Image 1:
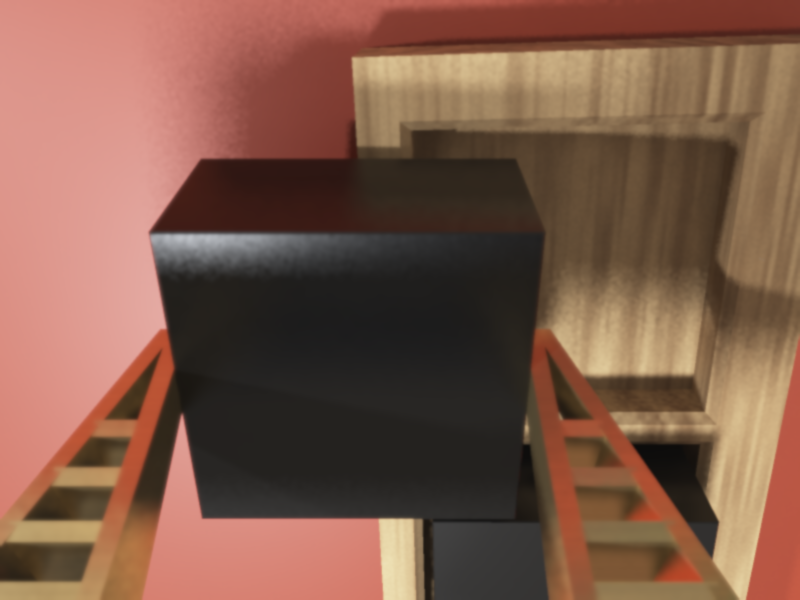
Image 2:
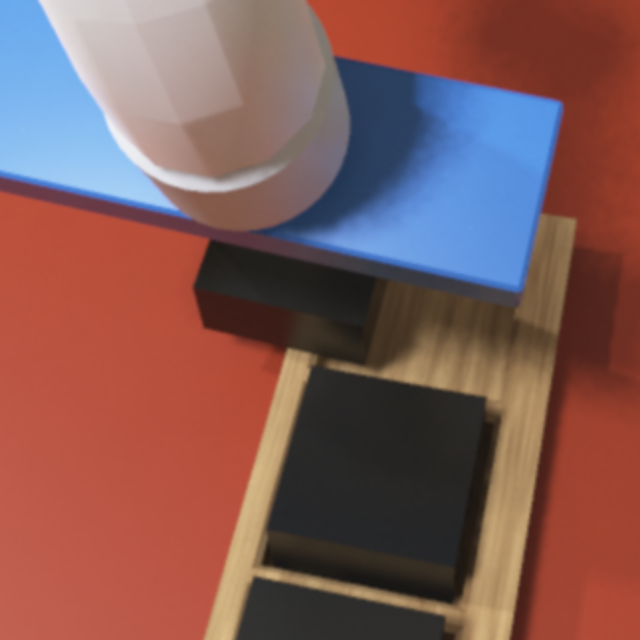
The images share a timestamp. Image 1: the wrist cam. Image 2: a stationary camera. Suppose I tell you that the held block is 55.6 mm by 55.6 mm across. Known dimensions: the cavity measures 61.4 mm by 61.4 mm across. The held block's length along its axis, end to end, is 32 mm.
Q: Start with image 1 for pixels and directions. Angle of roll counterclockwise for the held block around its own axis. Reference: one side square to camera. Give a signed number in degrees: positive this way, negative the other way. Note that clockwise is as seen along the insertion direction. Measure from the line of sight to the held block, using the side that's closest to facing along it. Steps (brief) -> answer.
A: Across its leading end, its midline runs from (220, 295) to (504, 295)
Square to the camera, that would run from (219, 281) to (502, 308)
So it's rolled about 6° counterclockwise
Answer: 6
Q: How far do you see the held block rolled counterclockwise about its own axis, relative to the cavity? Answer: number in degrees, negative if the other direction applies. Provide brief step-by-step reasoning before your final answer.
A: Across its leading end, its midline runs from (220, 295) to (504, 295)
Matched to the cavity, that would run from (221, 299) to (505, 290)
So it's rolled about 2° clockwise
Answer: -2
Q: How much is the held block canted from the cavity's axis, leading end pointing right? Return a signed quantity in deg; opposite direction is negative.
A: -2
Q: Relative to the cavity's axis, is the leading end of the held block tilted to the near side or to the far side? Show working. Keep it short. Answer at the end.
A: Leading end at (362, 295)
30 mm back along its center line: (354, 386)
If it were straight, that would be at (344, 369)
The difference has a component of 18.0 px to the far side
At about 5.53 px/mm, that's 18.0 / 5.53 = 3.3 mm
Its rear end leans asin(3.3 / 30) = 6° that way, so its leading end points to the near side
Answer: Near side
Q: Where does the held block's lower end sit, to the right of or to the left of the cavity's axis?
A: Left
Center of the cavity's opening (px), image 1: (570, 285)
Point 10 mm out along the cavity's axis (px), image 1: (579, 305)
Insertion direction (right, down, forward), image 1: [0.05, -0.41, 0.91]
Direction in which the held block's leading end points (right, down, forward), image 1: [0.00, -0.50, 0.87]
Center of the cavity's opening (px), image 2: (423, 302)
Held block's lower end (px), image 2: (306, 274)
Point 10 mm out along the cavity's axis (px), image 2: (423, 286)
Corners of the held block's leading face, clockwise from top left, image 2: (251, 188), (404, 222), (364, 366), (203, 328)
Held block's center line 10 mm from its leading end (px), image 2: (304, 261)
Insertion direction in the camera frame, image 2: [0.04, 0.58, 0.81]
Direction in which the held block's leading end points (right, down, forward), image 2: [0.02, 0.49, 0.87]
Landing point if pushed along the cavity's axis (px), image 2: (306, 281)
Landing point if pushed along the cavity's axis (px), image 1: (364, 286)
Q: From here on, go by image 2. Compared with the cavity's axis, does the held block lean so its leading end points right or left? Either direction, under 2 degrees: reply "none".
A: none
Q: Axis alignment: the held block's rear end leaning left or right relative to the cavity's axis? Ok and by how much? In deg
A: Right, 1 degree
